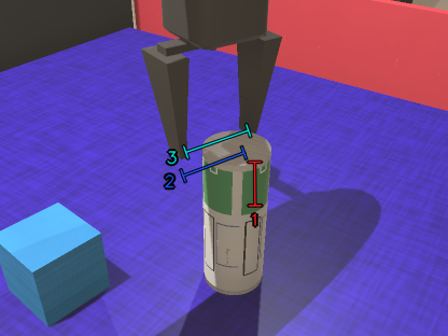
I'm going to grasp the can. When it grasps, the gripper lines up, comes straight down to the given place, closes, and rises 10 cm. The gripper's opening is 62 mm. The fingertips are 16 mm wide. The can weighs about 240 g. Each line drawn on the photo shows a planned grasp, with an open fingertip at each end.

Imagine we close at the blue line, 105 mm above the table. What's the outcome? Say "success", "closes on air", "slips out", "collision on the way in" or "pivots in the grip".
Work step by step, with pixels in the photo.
Open fingertips: (183, 175) and (243, 152)
Way in: clear.
The fingers overlap it by 29 mm from their tips.
They meet a corner or a slope.
That's too steep for friction to hold.
Answer: slips out
